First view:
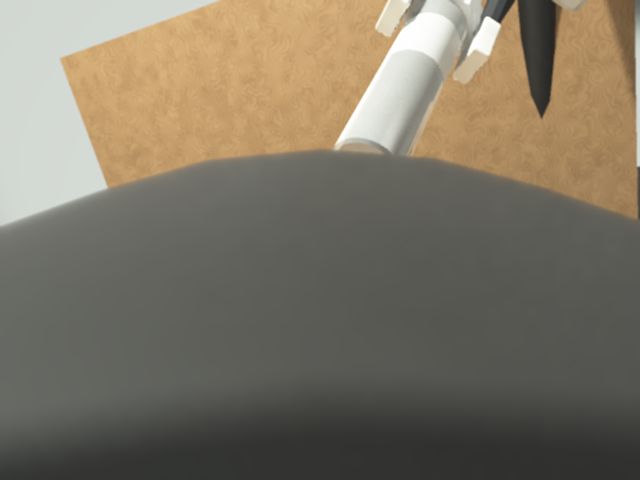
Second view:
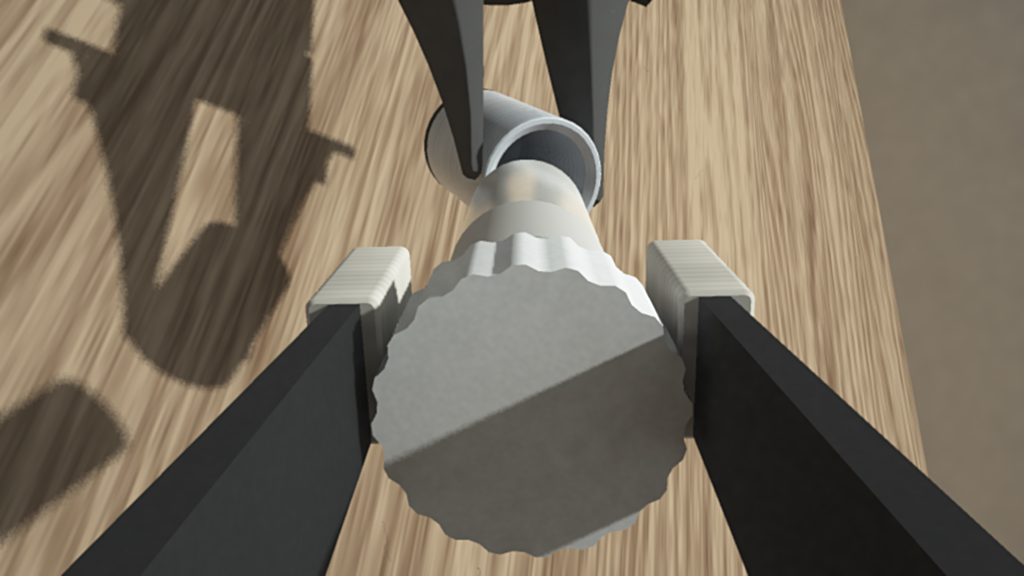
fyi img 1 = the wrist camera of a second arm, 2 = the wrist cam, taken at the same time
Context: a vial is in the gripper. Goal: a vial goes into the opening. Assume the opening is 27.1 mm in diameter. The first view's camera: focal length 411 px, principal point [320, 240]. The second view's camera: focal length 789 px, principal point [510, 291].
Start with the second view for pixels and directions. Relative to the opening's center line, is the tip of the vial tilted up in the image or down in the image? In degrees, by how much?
down, 6 degrees
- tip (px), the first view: [365, 168]
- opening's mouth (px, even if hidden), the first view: [322, 222]
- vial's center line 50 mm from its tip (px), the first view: [410, 80]
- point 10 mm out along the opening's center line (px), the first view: [321, 195]
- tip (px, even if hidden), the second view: [526, 217]
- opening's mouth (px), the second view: [543, 183]
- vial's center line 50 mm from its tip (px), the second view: [528, 277]
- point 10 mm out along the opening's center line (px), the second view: [560, 193]
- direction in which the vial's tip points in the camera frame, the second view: [0.02, -0.29, 0.96]
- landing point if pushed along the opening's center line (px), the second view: [486, 189]
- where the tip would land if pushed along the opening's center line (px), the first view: [369, 229]
